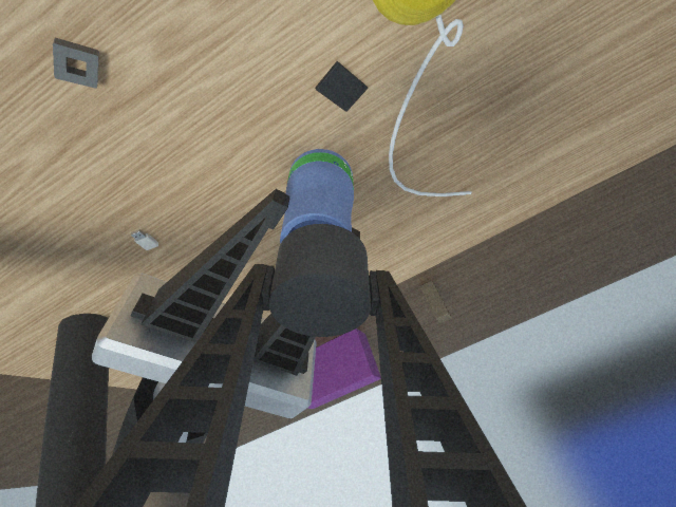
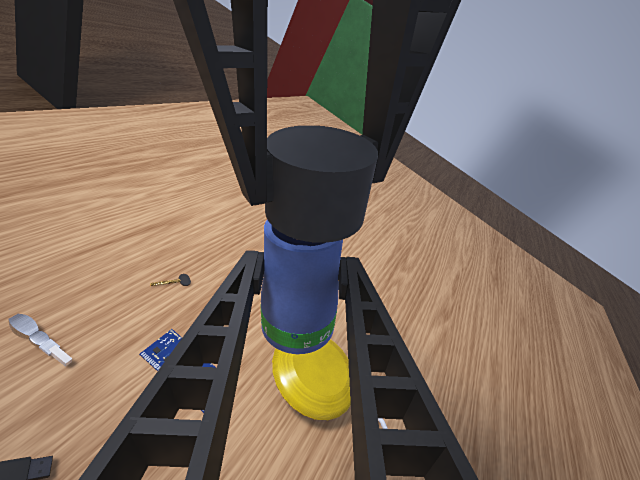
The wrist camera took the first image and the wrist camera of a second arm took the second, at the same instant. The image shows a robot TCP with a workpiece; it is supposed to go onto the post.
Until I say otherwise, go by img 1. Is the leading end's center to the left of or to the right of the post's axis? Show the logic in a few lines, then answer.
Leading end at [322, 257], post at [316, 243]
Gap along the axis ≈ 6.5 mm
Pushed straight on, it lands at [323, 247]
Its miss has a component of 7.4 px right
Scale that way ≈ 2.41 px/mm
Offset = 7.4 / 2.41 = 3.1 mm
Answer: right
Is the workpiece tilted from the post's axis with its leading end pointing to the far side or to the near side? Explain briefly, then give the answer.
If it were straight, the workpiece would be seen about 42° from end-on
It's seen about 45° from end-on
Its back end leans 45 - 42 = 3° to the far side, so its leading end points to the near side
Answer: near side
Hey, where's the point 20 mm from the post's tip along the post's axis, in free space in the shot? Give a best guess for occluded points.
[313, 278]
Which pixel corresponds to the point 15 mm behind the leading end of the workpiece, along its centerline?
[321, 285]
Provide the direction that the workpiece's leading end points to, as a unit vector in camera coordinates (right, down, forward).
[0.01, -0.68, 0.73]
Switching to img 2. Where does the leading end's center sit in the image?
[314, 212]
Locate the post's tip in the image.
[304, 226]
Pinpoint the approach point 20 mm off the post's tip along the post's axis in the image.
[307, 177]
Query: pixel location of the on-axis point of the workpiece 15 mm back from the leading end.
[318, 175]
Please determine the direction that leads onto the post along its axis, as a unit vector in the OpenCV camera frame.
[-0.07, 0.82, 0.57]
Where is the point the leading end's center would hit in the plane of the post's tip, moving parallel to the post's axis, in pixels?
[313, 227]
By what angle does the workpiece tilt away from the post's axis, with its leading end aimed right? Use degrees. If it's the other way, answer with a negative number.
-1
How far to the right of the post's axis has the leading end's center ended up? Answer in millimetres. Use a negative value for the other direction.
3.4
